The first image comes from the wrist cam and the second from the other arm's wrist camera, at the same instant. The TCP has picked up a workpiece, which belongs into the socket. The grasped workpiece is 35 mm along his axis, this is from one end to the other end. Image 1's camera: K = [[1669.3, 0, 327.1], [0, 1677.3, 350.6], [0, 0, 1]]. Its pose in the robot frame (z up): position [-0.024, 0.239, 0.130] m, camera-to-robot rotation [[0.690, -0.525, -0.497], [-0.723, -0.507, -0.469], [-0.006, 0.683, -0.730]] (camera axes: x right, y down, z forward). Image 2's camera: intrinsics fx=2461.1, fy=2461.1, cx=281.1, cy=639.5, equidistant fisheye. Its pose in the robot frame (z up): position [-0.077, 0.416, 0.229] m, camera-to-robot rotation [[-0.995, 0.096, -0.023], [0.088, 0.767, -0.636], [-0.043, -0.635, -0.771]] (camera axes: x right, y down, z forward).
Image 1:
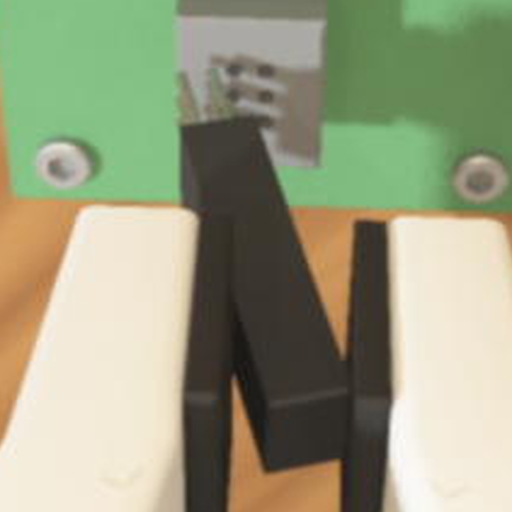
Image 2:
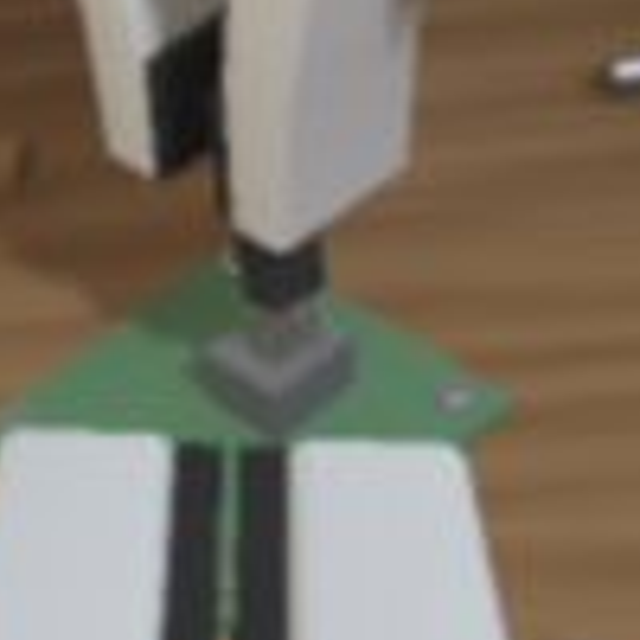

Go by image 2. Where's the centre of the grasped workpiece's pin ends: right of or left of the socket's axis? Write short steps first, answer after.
Tip at [294, 347], socket at [279, 339]
Gap along the axis ≈ 2.6 mm
Pushed straight in, it lands at [295, 362]
Its miss has a component of 14.6 px right
Scale that way ≈ 7.88 px/mm
Offset = 14.6 / 7.88 = 1.9 mm
=> right

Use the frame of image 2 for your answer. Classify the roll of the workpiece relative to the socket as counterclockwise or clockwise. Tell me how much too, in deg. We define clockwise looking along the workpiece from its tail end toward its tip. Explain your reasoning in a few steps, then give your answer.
Across its tip, its midline runs from [278, 356] to [310, 338]
Matched to the socket, that would run from [278, 356] to [310, 338]
So it's rolled about 0°
=> 0°

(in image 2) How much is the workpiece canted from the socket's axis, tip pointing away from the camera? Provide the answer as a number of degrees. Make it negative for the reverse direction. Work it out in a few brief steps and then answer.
If it were straight, the workpiece would be seen about 46° from end-on
It's seen about 64° from end-on
Its tail end leans 64 - 46 = 18° away from the camera, so its tip points towards the camera
=> -18

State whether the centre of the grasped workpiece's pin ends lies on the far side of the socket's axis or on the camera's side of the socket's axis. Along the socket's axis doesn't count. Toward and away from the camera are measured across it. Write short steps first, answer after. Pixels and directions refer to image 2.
Image 2: tip at [294, 347], socket at [279, 339]
Image 1: tip at [196, 96], socket at [250, 97]
Let g be the gap along the axis, d the offset away from image 2's camera, and s the offset to the right in image 2
s ≈ 1.8 mm
In image 2 it looks -1.1 mm out along the axis: 0.73 g + 0.69 d = -1.1
In image 1 it looks -4.5 mm across the axis (right is positive): 0.75 d - 0.66 s = -4.5
Solving: g = 2.7 mm, d = -4.4 mm
=> camera's side

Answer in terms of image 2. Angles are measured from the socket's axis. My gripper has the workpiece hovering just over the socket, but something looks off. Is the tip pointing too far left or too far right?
Too far right.
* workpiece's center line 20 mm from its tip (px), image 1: [255, 276]
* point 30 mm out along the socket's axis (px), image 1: [233, 339]
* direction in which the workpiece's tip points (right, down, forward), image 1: [-0.27, -0.76, 0.58]
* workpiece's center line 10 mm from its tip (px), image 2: [283, 275]
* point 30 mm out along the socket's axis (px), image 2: [268, 157]
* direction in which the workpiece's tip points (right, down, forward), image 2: [0.14, 0.83, 0.54]
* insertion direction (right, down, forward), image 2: [0.04, 0.63, 0.77]
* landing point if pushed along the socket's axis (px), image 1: [198, 79]

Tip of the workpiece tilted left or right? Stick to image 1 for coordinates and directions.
Left

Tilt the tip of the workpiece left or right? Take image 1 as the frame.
Right
